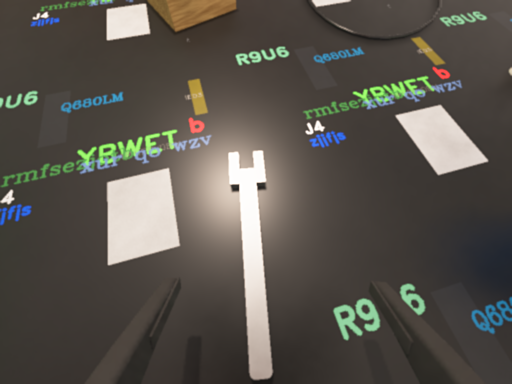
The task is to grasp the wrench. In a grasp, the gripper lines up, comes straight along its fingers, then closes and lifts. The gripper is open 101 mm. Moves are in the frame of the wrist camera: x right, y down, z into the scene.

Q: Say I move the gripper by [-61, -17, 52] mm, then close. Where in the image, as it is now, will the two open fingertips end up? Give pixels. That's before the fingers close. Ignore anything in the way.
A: [123, 233] and [256, 235]

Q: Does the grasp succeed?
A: No

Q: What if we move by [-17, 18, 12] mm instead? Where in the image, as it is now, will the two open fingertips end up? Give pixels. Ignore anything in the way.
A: [158, 304] and [330, 308]

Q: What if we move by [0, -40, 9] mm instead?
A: [185, 207] and [361, 210]

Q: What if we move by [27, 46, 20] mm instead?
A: [234, 343] and [397, 346]
